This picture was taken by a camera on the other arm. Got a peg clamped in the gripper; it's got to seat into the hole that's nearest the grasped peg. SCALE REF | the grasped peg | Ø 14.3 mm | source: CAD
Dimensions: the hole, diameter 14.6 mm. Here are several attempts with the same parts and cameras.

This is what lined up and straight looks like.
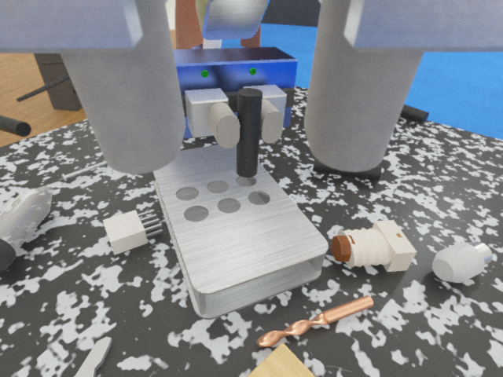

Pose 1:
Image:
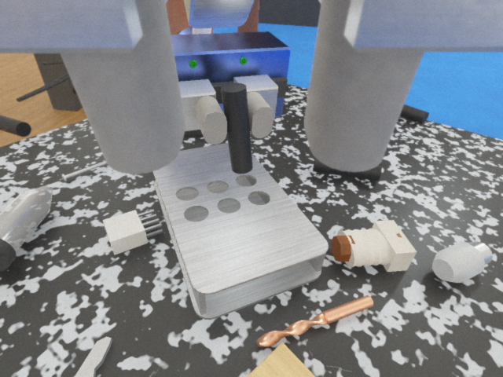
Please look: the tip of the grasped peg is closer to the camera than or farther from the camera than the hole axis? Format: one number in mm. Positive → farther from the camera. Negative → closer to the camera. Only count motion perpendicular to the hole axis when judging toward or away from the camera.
-1
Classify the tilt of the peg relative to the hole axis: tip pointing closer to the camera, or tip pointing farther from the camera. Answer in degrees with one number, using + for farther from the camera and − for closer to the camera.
2
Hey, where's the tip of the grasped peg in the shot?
(242, 167)
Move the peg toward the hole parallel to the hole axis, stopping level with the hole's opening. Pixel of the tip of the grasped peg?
(241, 180)

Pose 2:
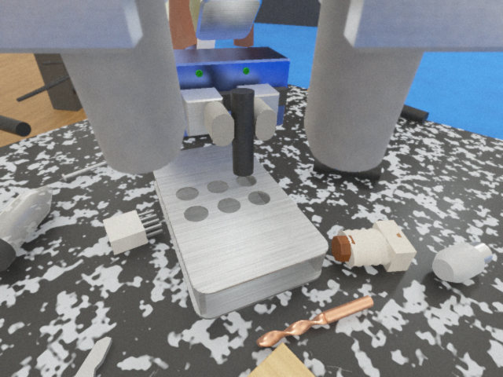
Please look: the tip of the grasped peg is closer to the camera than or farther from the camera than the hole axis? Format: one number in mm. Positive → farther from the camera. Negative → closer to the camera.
2
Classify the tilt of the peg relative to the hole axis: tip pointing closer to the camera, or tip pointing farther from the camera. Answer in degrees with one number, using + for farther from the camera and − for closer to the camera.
-5
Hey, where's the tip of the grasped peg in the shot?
(243, 171)
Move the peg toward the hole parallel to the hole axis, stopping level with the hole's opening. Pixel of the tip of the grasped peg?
(243, 178)

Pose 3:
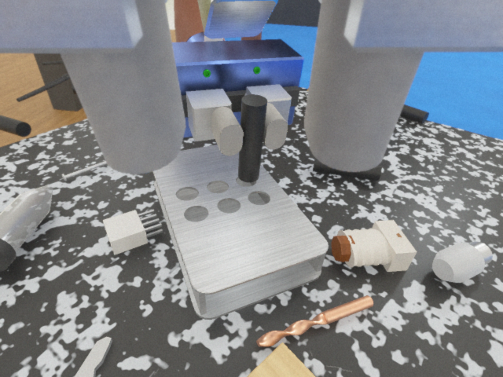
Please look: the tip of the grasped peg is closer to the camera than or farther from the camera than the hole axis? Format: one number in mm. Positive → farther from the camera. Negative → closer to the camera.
-3
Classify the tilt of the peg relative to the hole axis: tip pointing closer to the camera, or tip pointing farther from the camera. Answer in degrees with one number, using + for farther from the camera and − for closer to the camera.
6
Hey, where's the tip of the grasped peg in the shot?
(248, 175)
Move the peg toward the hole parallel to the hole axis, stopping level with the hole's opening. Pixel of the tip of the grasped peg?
(248, 183)

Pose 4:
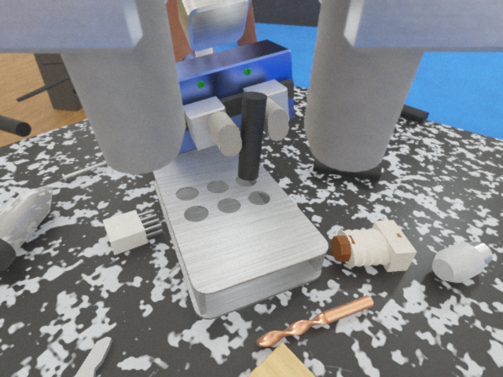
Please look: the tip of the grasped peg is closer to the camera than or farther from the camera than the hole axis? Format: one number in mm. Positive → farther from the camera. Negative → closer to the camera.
-1
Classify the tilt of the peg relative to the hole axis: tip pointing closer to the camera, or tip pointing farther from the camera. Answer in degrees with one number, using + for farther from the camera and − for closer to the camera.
-2
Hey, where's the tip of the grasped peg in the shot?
(248, 175)
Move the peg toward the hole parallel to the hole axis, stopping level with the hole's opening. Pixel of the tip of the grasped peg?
(247, 181)

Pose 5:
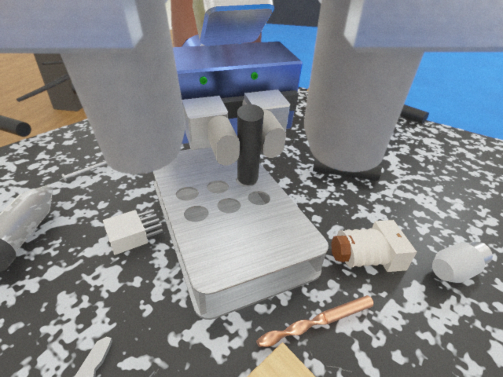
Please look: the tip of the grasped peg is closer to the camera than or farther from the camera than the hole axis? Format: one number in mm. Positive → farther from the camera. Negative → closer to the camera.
-2
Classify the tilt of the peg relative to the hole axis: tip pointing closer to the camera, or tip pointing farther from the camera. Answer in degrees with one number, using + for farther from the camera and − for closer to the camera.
16
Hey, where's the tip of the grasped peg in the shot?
(247, 176)
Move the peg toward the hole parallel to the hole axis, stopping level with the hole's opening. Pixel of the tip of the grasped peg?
(247, 182)

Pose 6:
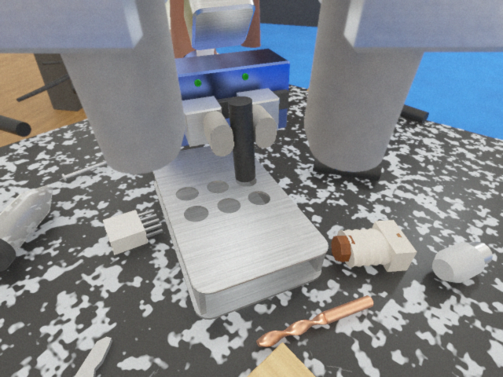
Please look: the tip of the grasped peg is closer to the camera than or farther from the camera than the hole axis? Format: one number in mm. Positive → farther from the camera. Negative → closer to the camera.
2
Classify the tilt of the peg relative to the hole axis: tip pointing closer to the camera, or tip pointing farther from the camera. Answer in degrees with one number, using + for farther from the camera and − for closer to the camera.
2
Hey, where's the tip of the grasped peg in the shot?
(245, 176)
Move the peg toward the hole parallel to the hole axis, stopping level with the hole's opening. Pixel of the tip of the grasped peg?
(245, 178)
